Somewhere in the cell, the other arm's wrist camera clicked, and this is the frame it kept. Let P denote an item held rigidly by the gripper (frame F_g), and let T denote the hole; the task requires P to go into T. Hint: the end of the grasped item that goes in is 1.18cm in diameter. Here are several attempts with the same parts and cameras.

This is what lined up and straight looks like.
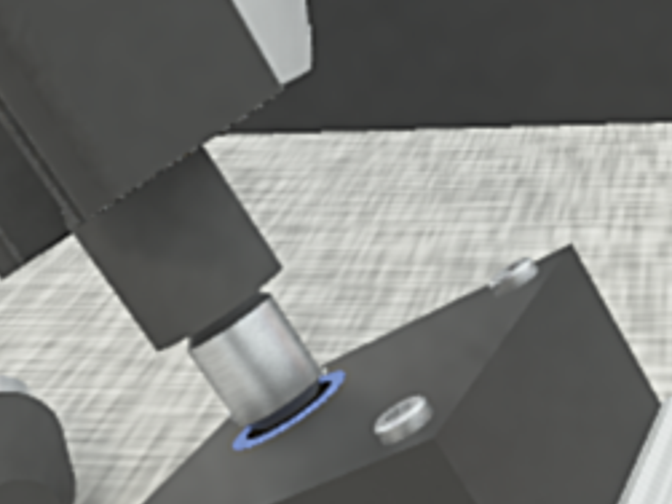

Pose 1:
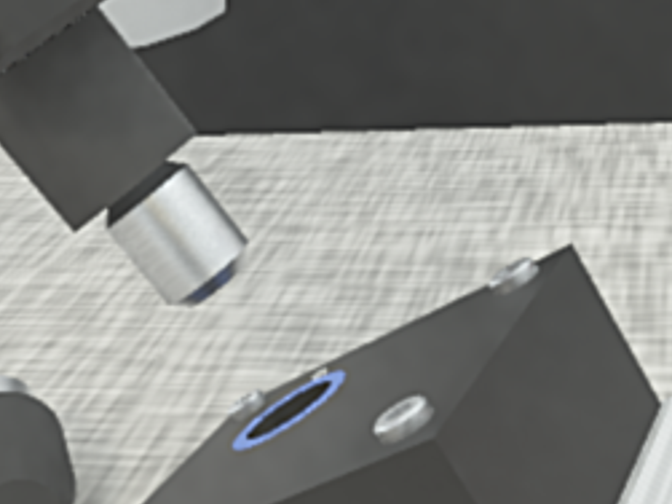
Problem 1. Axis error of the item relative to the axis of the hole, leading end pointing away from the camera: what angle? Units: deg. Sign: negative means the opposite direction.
1.9
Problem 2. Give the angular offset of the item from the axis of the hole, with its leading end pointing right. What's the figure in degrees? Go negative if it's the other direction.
5.1
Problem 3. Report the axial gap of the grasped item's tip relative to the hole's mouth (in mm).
16.4

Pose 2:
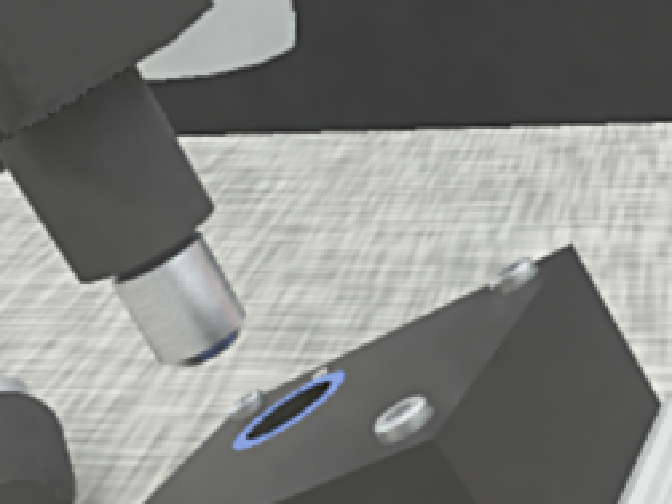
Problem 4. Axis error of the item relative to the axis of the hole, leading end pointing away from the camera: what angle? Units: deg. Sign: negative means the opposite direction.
9.0
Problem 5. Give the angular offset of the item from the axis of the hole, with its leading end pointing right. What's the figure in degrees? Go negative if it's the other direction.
-4.0
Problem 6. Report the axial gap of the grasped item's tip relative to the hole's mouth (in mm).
10.7
